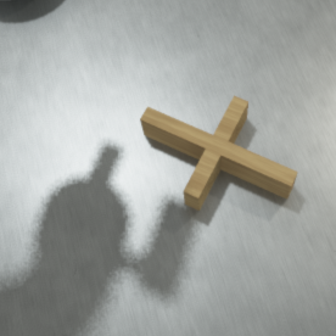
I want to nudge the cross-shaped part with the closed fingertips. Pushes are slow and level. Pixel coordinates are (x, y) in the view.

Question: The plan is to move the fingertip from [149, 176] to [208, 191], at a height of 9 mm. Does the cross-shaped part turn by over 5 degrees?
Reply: Yes
